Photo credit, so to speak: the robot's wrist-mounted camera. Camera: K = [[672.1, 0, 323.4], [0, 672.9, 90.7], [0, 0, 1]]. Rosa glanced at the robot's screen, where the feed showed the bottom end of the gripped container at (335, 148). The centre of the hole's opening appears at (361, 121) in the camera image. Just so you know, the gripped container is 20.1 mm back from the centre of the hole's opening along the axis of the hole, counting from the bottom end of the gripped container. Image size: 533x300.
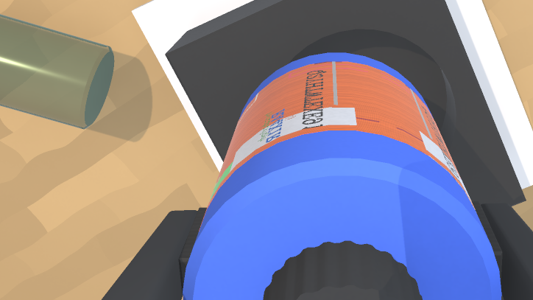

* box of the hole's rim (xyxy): [267, 29, 456, 206]
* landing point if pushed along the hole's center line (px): (335, 121)
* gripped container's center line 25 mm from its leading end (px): (337, 190)
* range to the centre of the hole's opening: 19.4 cm
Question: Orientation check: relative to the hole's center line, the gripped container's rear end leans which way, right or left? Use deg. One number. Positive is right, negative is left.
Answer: 0
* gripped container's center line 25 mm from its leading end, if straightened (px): (336, 190)
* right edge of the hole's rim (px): (456, 114)
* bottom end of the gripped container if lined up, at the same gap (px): (365, 148)
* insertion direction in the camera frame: [0.01, -0.30, 0.95]
